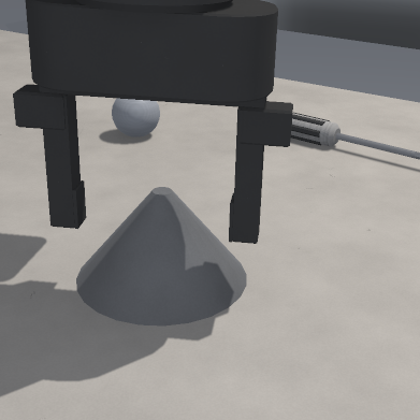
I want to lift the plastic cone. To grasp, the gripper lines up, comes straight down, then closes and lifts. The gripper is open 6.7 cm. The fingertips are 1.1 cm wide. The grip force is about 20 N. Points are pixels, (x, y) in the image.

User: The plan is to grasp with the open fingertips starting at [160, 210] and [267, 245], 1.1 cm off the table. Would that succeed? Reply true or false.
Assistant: false
